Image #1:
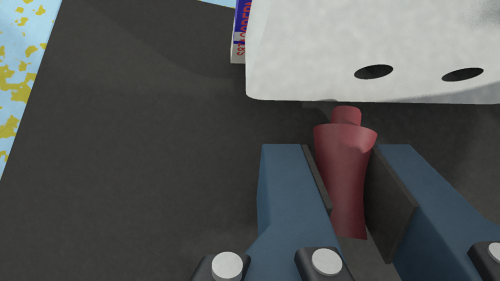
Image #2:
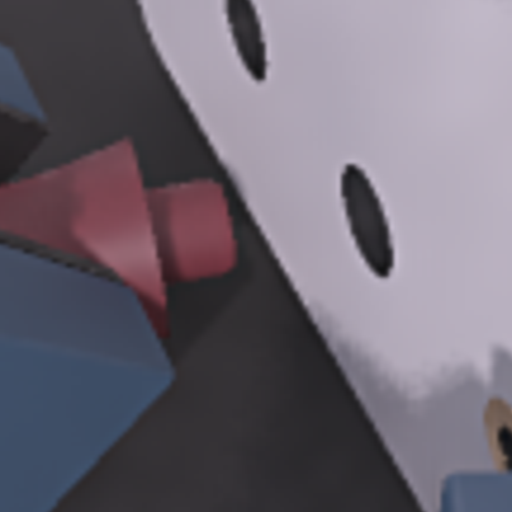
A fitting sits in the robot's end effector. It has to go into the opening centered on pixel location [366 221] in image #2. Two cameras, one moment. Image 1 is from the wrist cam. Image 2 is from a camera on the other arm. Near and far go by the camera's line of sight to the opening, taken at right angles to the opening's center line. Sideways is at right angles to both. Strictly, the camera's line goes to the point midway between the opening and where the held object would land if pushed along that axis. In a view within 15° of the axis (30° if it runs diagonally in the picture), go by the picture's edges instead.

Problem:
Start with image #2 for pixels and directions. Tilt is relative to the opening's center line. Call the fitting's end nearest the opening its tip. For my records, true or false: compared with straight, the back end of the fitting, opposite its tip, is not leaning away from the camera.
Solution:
False
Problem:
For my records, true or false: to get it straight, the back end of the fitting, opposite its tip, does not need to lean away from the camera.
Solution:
True
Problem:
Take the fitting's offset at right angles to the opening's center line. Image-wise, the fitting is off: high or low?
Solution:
High
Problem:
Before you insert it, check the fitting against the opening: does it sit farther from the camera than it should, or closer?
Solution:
Farther
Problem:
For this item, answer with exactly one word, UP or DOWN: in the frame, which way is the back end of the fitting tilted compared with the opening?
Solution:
UP
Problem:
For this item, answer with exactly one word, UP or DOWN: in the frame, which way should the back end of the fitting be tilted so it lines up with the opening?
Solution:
DOWN
